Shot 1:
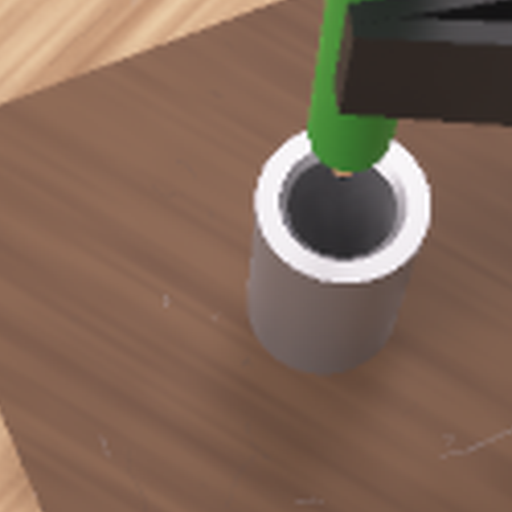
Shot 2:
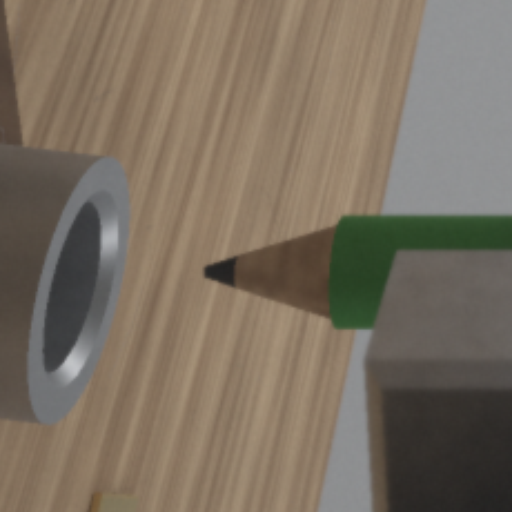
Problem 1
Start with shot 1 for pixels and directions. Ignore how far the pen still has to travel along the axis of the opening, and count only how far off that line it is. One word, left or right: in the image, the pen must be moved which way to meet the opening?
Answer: right
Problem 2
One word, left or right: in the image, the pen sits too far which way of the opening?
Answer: left
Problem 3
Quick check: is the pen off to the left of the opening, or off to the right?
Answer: It's off to the left.
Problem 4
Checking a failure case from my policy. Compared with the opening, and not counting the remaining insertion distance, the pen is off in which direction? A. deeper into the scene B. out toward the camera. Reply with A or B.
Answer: B
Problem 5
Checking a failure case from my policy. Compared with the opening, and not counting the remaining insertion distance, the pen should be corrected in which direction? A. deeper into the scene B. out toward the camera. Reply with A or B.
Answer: A
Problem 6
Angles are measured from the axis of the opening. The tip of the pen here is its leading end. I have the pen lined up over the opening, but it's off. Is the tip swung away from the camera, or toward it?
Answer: Away from the camera.
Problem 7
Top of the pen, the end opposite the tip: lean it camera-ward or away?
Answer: Away
